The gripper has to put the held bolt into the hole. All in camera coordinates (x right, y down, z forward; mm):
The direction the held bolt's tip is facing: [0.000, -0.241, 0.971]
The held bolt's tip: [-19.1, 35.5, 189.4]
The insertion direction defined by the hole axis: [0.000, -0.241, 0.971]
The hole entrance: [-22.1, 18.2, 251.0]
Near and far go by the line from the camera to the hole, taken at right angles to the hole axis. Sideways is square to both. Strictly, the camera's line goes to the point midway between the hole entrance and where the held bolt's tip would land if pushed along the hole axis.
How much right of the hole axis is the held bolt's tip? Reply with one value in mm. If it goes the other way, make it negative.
3.4

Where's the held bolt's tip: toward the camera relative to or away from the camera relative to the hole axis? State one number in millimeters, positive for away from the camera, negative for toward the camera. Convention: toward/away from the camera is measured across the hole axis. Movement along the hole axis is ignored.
1.2

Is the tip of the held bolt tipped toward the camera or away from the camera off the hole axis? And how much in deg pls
0°
